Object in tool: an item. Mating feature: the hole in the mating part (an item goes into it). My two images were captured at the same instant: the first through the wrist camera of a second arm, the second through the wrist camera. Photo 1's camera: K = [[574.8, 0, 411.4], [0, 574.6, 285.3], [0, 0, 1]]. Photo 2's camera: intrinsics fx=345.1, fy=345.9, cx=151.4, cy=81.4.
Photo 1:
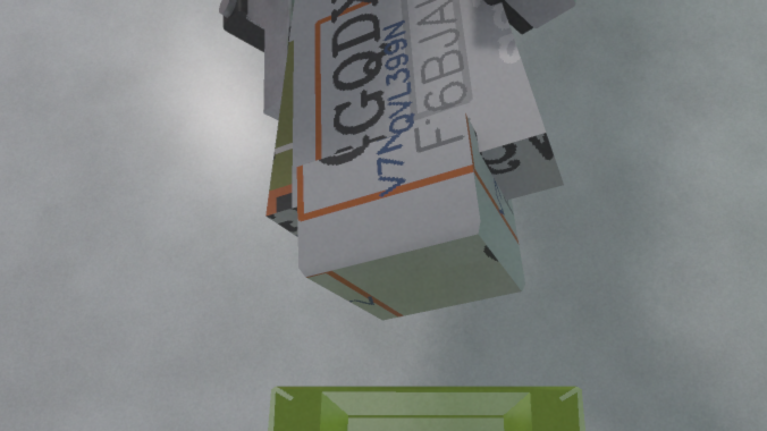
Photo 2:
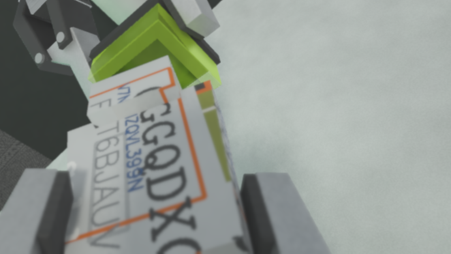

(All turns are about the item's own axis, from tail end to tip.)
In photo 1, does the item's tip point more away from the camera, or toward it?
Toward
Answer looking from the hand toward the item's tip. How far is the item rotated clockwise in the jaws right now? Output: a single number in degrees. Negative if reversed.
-22
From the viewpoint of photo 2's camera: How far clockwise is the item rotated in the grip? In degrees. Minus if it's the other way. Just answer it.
-22
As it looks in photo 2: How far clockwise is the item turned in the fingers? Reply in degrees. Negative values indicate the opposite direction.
-22
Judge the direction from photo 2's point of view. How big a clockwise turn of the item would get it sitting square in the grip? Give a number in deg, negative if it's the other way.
22
